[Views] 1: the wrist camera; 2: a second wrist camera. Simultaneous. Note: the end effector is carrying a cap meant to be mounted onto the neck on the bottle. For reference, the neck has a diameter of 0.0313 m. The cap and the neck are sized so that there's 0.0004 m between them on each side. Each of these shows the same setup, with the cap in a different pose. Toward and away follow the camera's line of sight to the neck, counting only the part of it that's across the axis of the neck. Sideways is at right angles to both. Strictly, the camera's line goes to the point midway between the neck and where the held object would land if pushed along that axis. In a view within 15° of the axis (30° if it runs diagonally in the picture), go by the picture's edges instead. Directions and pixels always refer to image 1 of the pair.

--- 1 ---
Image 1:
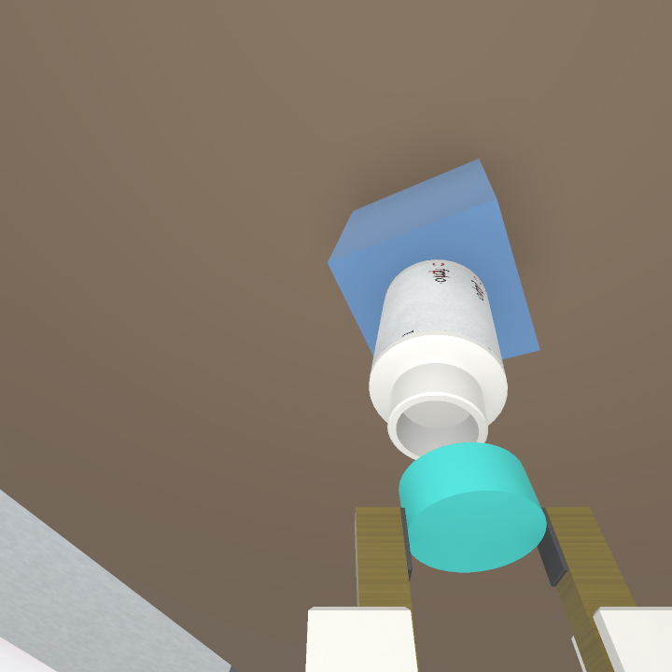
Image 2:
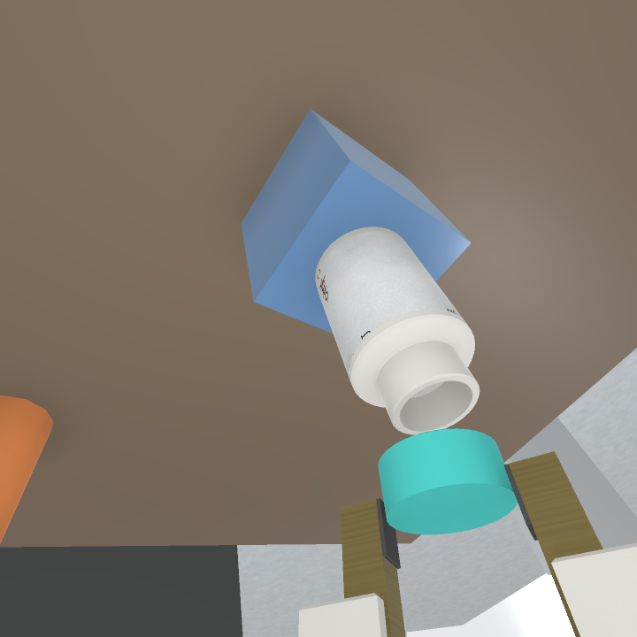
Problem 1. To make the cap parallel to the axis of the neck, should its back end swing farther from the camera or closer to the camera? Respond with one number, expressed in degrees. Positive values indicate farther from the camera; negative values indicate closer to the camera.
-2.2
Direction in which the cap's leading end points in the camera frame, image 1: [0.00, -0.55, 0.84]

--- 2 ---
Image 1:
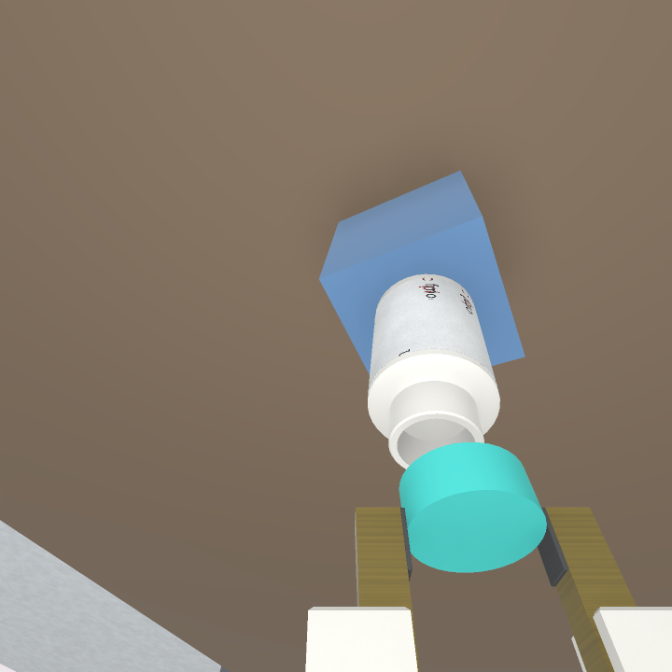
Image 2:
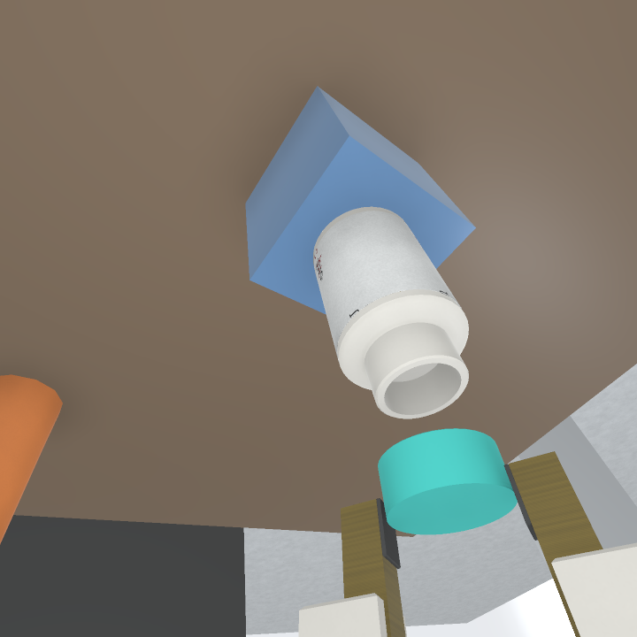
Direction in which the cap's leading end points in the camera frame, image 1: [0.01, -0.54, 0.84]

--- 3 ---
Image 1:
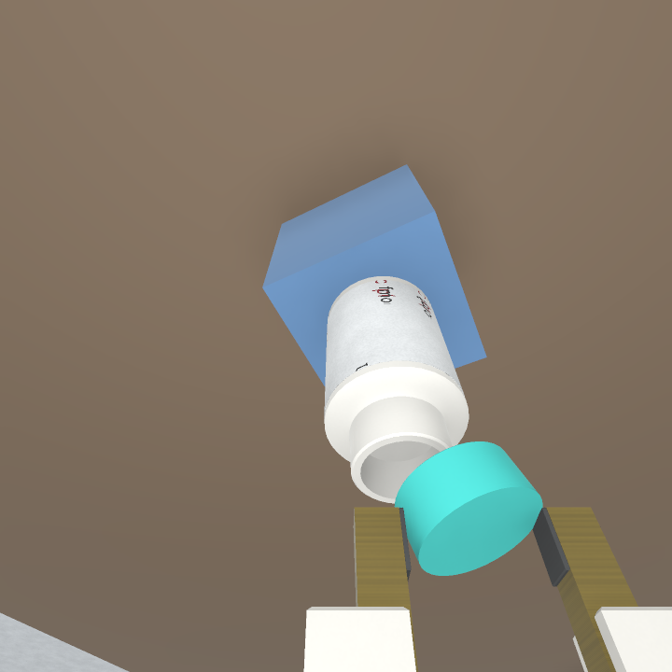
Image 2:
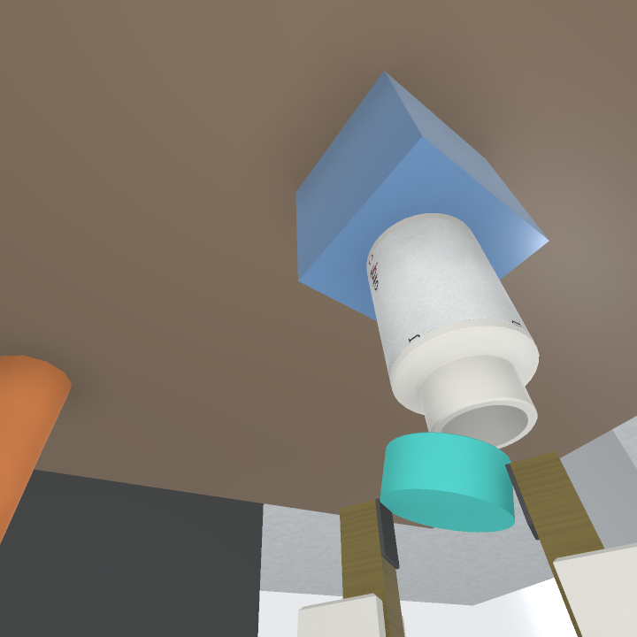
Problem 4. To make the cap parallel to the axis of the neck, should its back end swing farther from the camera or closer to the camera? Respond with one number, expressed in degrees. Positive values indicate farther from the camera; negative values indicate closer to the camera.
-4.9
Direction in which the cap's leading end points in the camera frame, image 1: [-0.29, -0.53, 0.79]

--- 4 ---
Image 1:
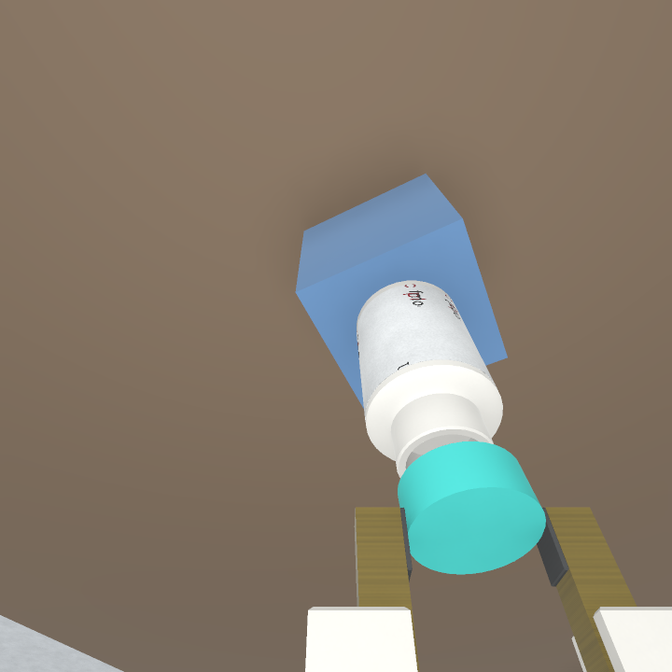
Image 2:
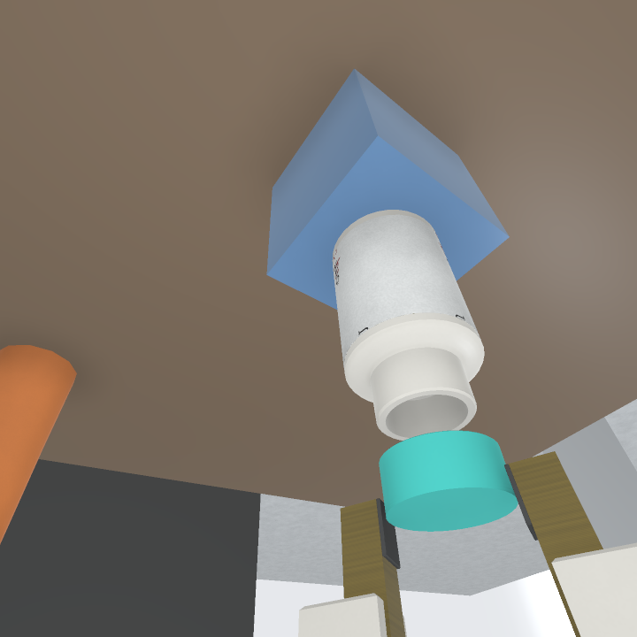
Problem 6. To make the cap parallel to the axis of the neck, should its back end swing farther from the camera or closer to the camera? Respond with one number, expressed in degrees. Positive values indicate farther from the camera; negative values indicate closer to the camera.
0.8
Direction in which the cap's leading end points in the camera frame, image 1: [-0.04, -0.52, 0.86]

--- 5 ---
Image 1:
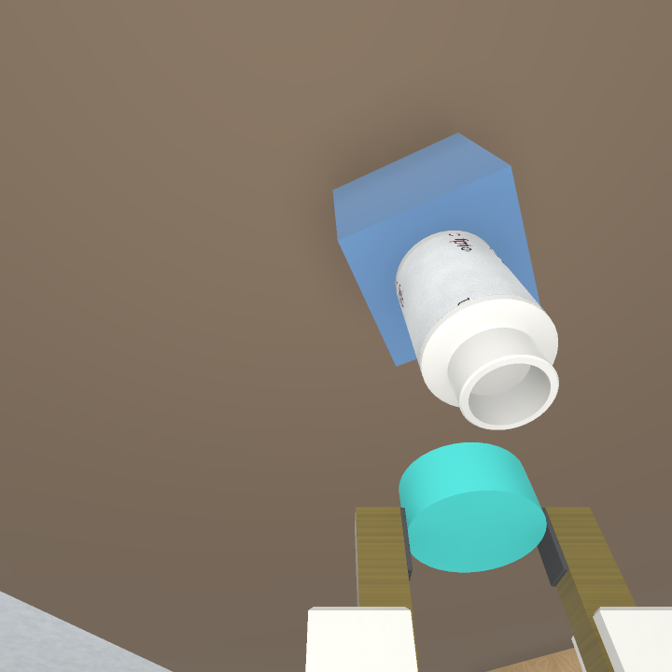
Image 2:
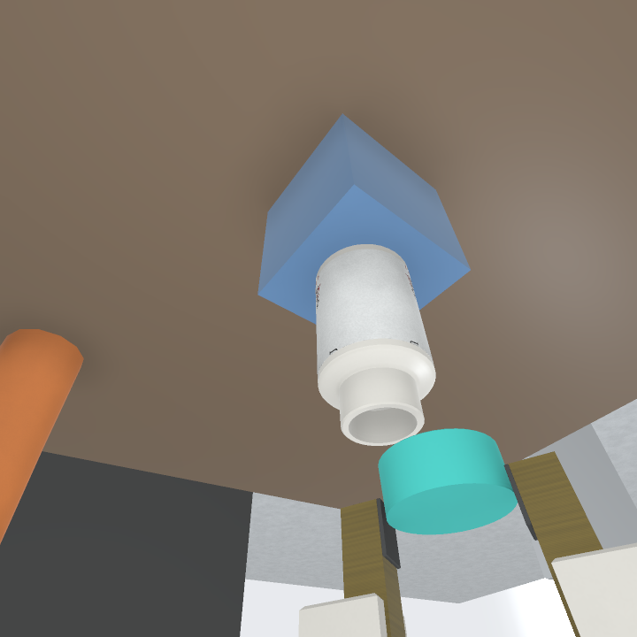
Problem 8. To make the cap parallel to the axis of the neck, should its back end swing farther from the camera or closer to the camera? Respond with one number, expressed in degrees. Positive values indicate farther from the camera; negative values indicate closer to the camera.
1.0
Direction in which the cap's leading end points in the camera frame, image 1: [0.00, -0.55, 0.84]

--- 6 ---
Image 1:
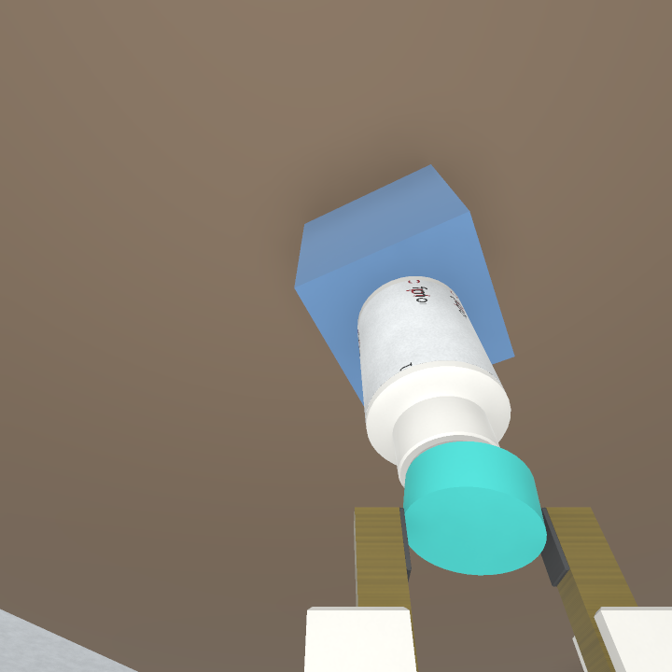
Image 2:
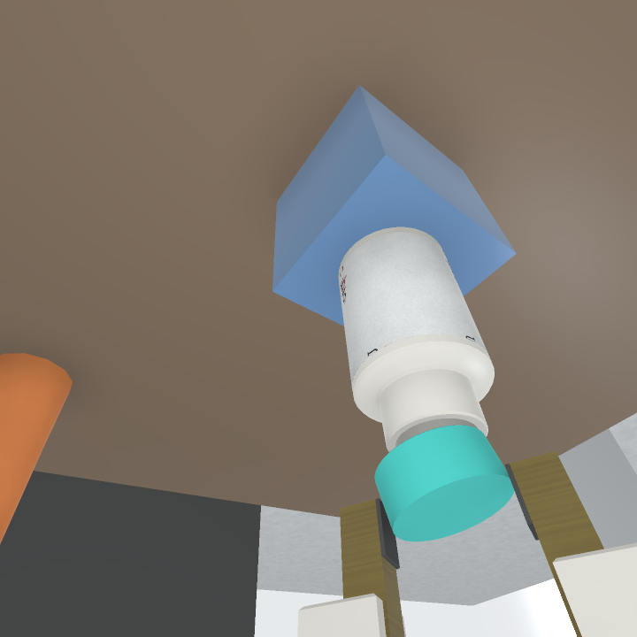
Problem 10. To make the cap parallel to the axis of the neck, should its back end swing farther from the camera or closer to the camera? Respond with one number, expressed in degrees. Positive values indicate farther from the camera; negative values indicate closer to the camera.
5.0
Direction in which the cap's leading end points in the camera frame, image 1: [0.19, -0.52, 0.83]
